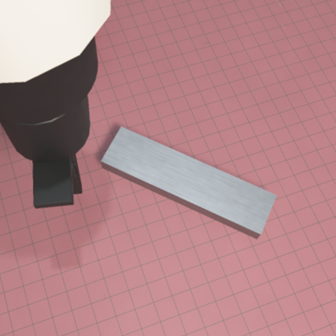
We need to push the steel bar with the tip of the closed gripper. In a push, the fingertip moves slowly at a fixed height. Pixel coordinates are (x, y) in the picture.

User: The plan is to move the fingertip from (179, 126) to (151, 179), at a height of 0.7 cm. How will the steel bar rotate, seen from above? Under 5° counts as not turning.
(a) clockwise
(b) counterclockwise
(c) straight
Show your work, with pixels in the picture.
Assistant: In the picture, it goes mostly down.
The center of mass is at (187, 181).
The push's line passes left of the center of mass.
Pushing down, left of the center of mass, turns it counterclockwise.
Answer: b
